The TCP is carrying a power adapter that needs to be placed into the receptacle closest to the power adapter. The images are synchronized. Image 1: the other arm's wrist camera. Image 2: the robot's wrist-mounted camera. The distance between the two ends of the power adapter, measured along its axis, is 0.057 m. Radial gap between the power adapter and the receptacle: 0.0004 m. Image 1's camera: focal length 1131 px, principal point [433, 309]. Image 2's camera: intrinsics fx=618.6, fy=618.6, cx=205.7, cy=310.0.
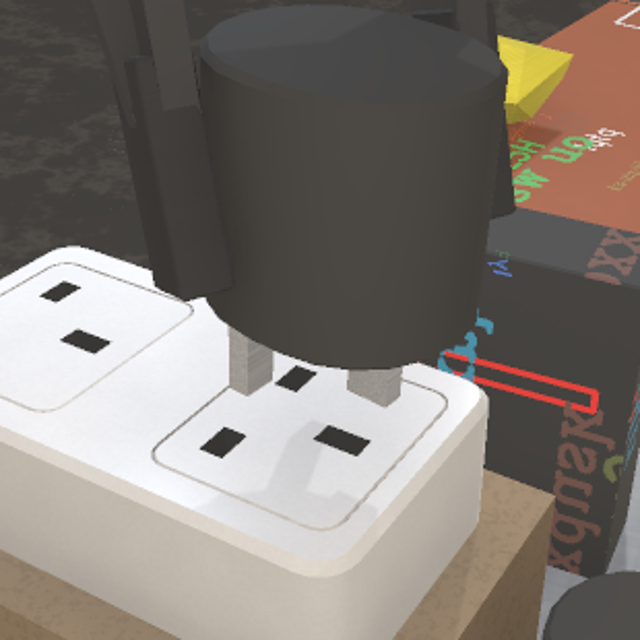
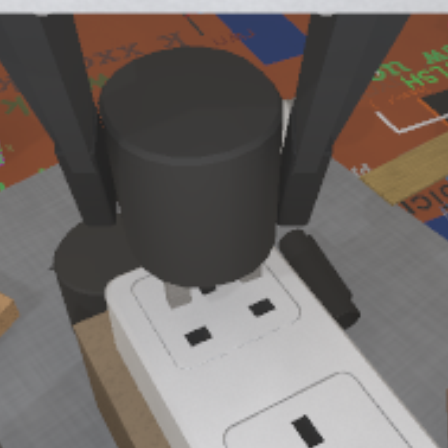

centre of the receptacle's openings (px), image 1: [305, 426]
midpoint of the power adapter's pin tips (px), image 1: [337, 378]
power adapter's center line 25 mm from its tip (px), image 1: [344, 248]
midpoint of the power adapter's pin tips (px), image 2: [201, 266]
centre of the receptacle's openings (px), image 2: [215, 299]
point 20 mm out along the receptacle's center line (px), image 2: [216, 256]
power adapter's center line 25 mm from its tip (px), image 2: [197, 204]
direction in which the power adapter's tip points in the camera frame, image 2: [0.04, 0.61, 0.79]
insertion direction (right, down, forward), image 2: [0.00, 0.59, 0.80]
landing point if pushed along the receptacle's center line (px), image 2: [201, 290]
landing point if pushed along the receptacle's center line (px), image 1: [337, 430]
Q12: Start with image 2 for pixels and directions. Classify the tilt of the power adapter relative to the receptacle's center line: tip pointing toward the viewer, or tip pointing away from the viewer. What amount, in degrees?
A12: 0.9° toward
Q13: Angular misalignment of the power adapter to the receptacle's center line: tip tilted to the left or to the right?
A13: right
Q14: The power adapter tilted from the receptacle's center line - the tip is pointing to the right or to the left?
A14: right
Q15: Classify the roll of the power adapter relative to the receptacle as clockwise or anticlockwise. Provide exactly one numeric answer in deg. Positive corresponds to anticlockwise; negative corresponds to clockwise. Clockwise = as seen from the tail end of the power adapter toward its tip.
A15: -5.3
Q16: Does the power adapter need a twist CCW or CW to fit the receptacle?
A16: It needs a 5.3° twist CCW.
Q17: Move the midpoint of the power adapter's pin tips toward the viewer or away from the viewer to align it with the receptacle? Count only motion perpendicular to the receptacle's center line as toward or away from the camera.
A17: toward
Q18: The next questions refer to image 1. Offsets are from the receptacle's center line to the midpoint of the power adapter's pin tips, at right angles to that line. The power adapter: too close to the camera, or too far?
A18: Too close
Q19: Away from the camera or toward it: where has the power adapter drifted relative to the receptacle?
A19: Toward it
